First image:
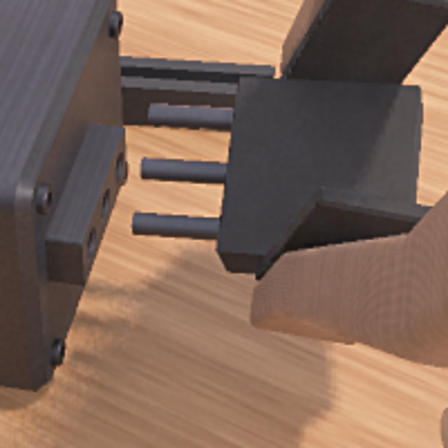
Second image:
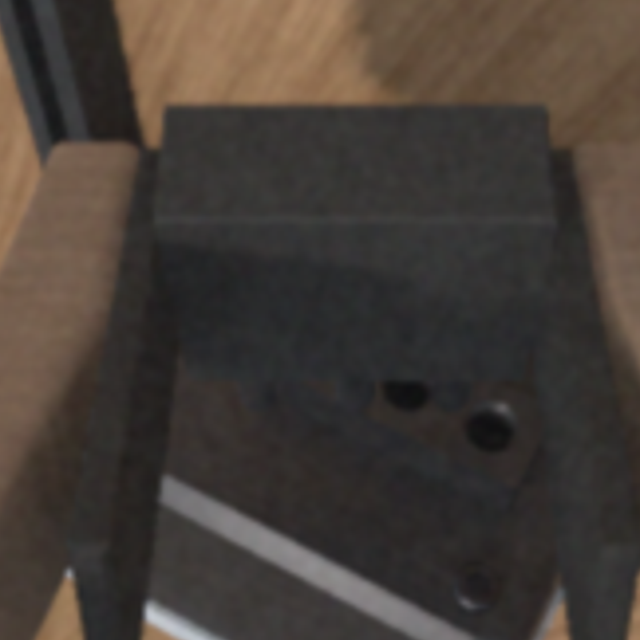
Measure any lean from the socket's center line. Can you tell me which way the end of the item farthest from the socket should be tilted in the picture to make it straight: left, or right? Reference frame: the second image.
Right
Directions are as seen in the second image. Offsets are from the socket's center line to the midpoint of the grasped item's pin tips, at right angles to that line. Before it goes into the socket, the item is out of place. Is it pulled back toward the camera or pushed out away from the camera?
Pulled back
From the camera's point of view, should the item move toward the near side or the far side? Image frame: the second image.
Toward the far side.
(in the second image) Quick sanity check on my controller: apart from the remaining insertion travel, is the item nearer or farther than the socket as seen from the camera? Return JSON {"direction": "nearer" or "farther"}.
{"direction": "nearer"}
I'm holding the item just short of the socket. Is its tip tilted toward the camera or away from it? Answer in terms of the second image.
Away from the camera.
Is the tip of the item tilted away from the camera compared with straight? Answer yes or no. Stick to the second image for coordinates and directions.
yes
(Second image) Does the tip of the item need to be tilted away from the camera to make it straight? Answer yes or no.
no
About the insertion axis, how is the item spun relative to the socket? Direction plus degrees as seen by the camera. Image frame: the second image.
CCW 28°
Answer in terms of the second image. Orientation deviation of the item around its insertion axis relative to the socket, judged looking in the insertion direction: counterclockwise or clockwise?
counterclockwise
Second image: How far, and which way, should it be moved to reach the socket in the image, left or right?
4.4 mm right
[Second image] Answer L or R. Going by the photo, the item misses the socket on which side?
L
